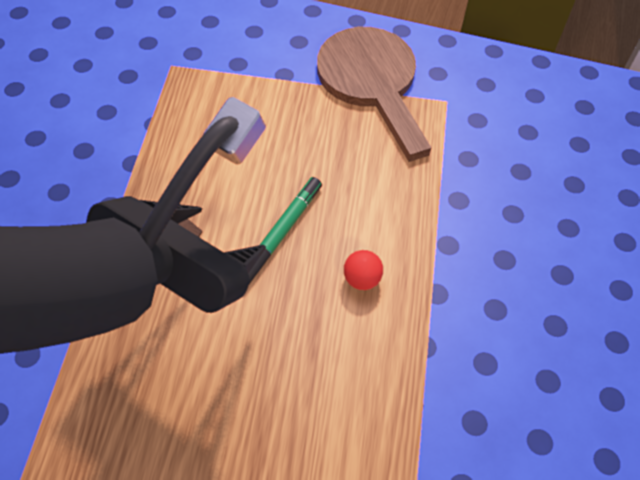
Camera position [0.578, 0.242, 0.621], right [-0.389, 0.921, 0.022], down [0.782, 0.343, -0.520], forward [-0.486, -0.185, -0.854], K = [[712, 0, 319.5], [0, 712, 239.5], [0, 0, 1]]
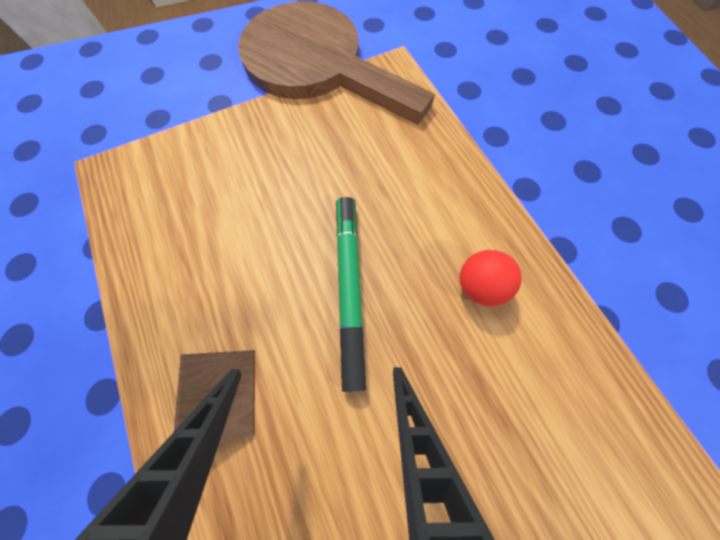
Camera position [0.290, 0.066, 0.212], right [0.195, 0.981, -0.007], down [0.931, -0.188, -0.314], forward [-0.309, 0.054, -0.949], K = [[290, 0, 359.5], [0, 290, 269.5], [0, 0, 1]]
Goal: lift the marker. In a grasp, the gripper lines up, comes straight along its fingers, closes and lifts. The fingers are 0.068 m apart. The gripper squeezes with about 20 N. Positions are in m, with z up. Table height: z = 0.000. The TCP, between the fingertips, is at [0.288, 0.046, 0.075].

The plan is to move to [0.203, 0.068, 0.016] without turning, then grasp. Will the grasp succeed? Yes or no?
No

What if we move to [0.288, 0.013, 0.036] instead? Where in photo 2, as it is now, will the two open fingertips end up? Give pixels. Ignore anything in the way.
[209, 384] and [329, 382]

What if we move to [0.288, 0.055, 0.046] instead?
[278, 367] and [403, 366]
